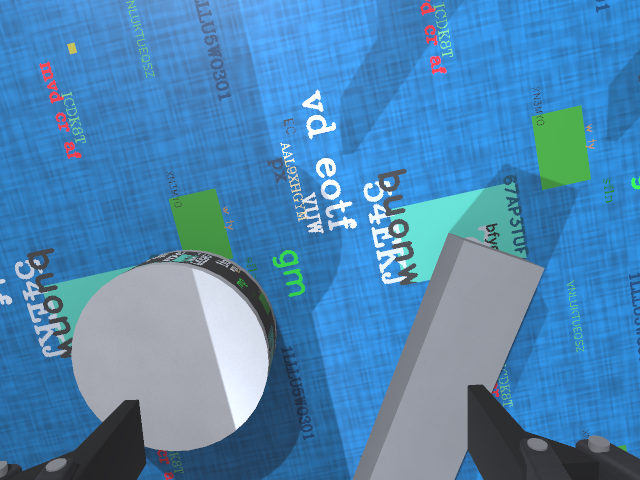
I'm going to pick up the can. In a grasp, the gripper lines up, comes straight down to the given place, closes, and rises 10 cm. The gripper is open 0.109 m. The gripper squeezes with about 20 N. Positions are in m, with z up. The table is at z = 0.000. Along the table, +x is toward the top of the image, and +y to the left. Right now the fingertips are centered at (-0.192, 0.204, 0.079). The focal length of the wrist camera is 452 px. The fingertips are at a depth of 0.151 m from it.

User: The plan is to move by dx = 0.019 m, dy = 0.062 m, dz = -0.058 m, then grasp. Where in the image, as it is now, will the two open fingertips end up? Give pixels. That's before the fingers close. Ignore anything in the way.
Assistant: (55, 321) and (293, 310)

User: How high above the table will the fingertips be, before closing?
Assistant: 0.021 m

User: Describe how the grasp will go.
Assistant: It's held firmly, and lifts cleanly.
